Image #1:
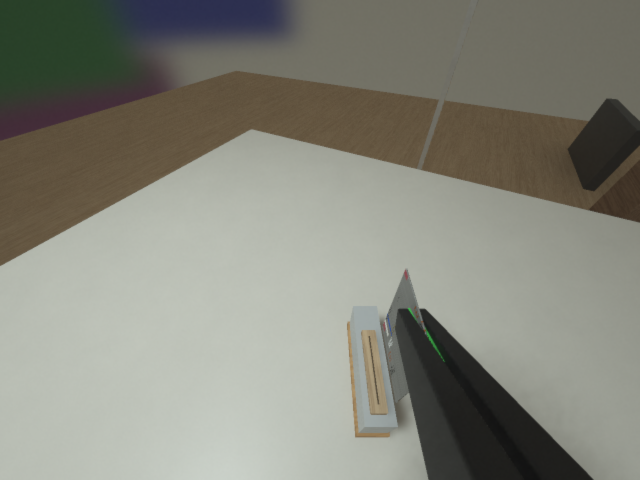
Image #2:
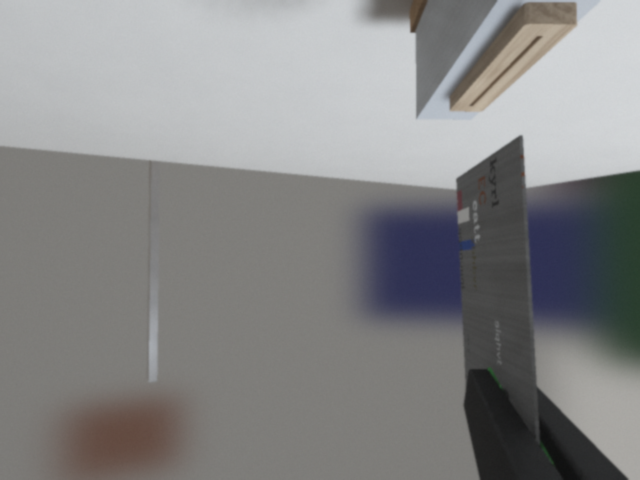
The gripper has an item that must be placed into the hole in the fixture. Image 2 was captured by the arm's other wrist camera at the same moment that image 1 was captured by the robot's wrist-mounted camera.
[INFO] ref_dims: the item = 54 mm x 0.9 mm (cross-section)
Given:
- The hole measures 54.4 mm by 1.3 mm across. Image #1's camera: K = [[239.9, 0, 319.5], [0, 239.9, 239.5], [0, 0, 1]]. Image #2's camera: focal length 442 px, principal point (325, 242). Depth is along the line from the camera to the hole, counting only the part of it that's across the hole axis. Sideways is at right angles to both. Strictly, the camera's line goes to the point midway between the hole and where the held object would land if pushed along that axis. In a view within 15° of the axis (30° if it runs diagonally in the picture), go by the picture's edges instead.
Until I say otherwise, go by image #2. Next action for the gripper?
Tilt the item's rear end 2° left, pivoting on its tip. Shift the item 5.0 mm right and 5.9 mm away from the camera. Then slide it straight in.
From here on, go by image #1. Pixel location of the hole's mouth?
(373, 367)
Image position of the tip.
(388, 361)
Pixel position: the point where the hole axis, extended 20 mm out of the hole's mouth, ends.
(377, 359)
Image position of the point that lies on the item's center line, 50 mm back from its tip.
(403, 337)
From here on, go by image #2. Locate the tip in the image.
(483, 160)
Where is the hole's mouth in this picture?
(498, 78)
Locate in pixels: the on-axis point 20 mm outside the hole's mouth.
(499, 139)
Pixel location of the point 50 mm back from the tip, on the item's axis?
(490, 322)
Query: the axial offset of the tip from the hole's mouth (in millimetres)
27.6 mm
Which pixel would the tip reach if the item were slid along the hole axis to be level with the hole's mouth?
(482, 73)
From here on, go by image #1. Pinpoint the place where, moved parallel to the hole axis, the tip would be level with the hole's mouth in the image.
(382, 371)
